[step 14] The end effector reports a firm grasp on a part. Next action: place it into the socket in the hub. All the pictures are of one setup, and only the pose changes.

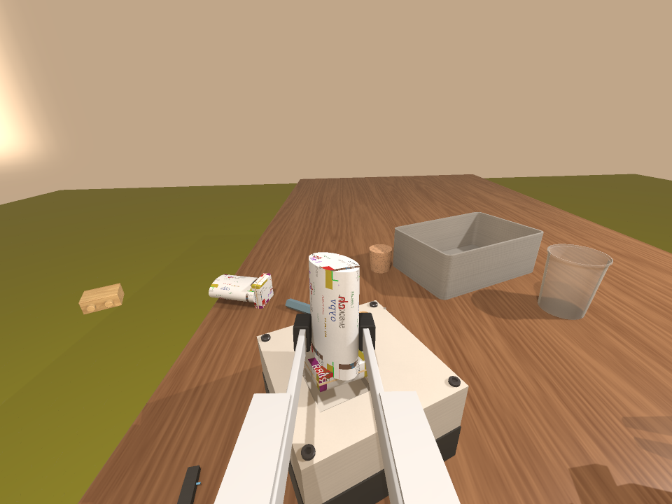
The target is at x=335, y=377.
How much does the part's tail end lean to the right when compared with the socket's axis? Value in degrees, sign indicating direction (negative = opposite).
1.6
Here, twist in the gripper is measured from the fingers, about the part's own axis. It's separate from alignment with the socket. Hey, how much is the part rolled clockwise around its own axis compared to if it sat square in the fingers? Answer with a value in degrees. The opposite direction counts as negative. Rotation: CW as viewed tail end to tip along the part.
-24.9
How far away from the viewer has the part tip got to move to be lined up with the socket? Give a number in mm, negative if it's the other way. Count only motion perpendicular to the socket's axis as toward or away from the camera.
-2
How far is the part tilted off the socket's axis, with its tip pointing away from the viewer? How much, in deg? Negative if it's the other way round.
-10.1
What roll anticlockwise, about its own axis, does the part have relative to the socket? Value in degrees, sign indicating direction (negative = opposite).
0.7
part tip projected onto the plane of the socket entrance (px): x=334, y=375
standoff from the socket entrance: 5 mm

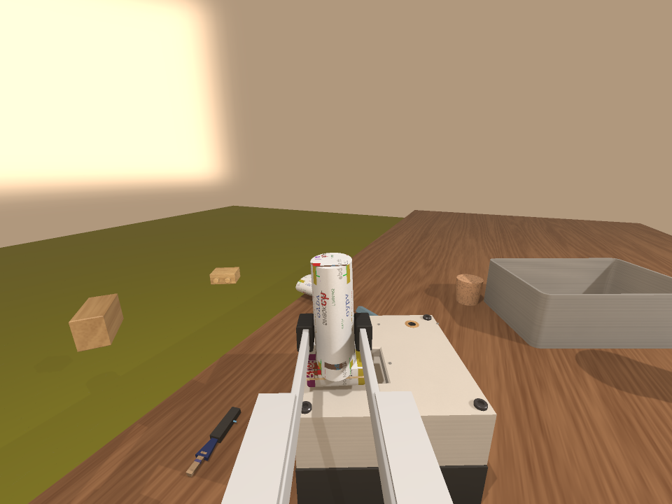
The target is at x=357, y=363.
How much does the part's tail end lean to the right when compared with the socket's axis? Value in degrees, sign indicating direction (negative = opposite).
-2.2
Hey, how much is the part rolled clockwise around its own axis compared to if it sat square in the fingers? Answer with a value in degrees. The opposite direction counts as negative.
0.1
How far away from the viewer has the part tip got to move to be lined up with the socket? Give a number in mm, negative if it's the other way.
9
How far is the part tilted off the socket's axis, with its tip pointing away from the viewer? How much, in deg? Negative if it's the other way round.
-6.9
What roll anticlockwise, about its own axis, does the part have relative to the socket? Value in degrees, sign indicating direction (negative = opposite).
0.0
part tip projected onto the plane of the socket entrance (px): x=336, y=373
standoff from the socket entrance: 2 mm

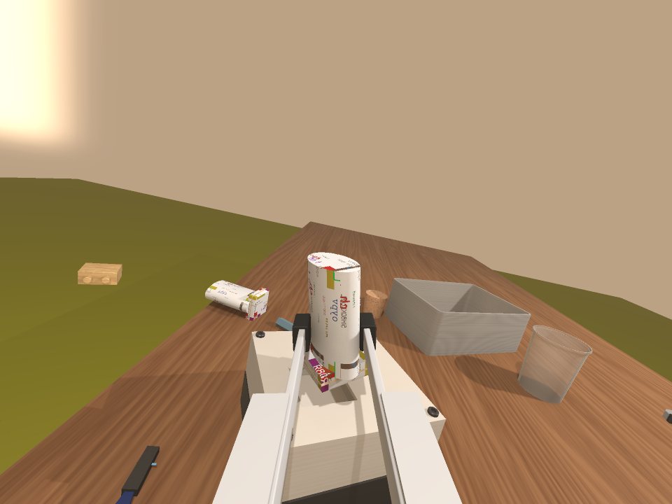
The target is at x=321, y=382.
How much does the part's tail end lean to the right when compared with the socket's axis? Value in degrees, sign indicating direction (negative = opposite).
-12.2
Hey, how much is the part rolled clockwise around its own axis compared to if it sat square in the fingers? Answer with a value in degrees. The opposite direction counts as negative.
-27.9
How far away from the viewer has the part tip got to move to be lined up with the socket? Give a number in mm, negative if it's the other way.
2
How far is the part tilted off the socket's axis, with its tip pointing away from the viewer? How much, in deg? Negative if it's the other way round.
1.6
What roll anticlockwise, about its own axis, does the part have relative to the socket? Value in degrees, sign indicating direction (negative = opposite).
6.7
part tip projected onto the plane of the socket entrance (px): x=329, y=386
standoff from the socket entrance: 13 mm

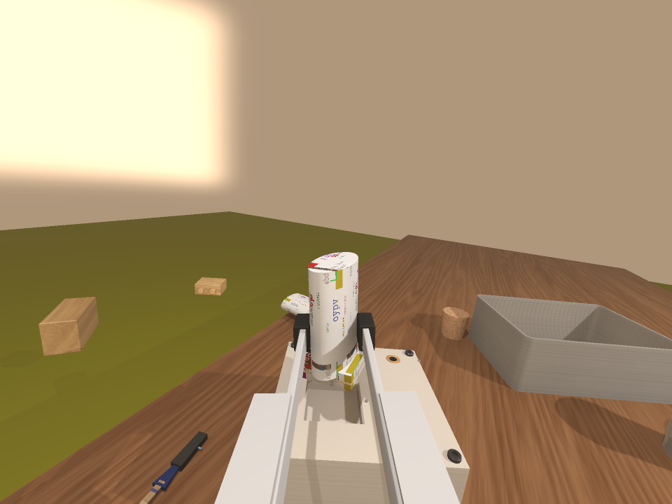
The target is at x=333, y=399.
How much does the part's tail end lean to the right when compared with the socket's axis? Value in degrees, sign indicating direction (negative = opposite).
-5.5
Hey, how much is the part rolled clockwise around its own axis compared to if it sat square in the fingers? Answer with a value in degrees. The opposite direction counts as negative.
24.0
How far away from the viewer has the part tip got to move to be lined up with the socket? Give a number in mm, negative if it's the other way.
-3
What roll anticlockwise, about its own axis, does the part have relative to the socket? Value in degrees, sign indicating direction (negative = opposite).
-24.0
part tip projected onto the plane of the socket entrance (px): x=332, y=395
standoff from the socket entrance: 19 mm

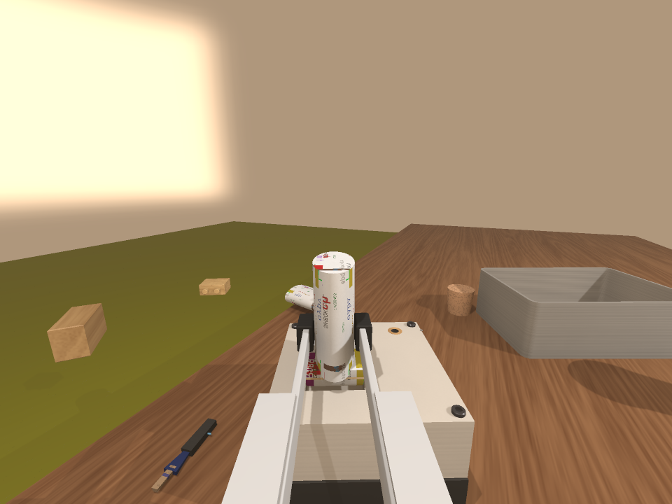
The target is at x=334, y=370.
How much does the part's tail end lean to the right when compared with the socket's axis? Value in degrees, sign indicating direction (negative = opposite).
0.0
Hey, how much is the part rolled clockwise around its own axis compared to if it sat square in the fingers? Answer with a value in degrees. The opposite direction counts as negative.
0.0
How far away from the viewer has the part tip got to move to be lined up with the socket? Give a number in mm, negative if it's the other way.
0
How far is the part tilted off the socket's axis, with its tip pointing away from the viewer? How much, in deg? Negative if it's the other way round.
0.0
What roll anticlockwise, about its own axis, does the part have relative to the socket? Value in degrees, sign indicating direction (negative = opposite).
0.0
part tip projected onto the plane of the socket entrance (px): x=334, y=370
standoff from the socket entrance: 1 mm

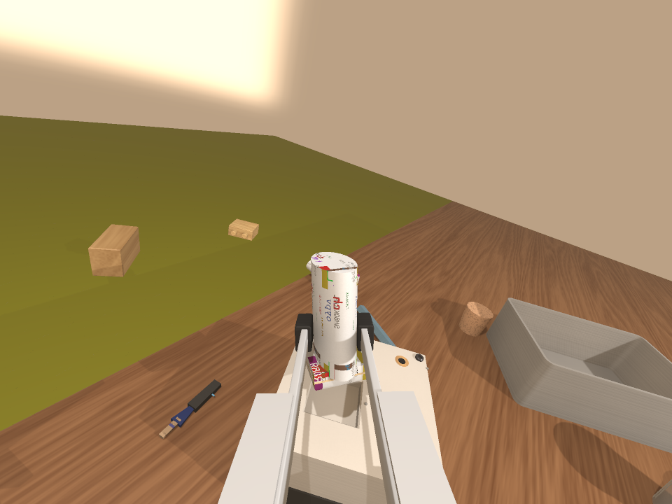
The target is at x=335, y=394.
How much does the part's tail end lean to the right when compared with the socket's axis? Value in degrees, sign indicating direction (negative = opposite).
-16.4
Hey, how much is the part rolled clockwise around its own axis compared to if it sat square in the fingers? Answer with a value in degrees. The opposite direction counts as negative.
-16.7
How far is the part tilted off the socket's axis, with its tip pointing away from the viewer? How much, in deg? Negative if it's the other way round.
-9.6
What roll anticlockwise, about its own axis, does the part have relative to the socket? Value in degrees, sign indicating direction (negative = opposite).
25.0
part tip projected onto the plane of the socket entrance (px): x=326, y=392
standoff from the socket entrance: 22 mm

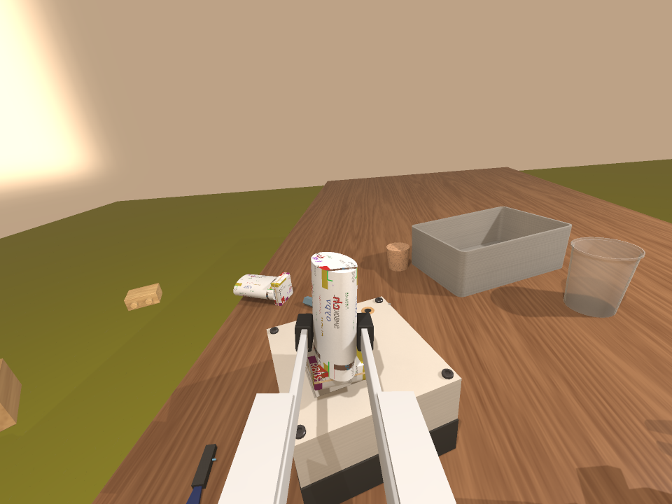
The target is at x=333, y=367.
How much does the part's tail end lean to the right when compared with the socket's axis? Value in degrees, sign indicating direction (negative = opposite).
6.0
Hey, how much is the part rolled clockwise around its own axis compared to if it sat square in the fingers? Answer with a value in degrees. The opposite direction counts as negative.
-16.3
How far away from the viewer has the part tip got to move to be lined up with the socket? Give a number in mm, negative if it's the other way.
9
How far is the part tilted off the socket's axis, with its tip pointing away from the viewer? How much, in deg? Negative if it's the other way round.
-9.1
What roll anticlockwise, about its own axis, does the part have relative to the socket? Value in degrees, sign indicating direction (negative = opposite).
-1.9
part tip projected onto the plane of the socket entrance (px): x=335, y=378
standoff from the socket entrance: 8 mm

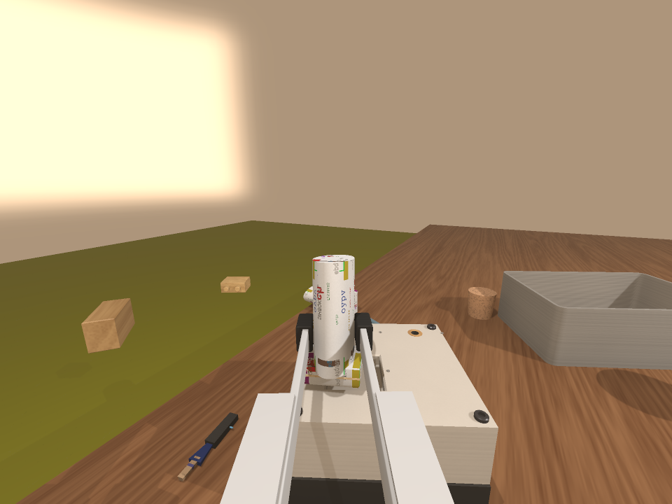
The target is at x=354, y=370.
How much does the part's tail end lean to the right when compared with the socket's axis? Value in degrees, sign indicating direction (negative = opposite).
-0.1
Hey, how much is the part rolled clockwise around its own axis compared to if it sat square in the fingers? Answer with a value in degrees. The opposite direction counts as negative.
9.4
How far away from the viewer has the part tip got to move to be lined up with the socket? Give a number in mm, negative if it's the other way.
6
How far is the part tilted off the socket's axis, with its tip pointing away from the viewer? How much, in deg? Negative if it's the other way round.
-9.2
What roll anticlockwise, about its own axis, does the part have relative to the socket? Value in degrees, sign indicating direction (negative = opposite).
-6.1
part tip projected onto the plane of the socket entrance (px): x=334, y=376
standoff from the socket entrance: 3 mm
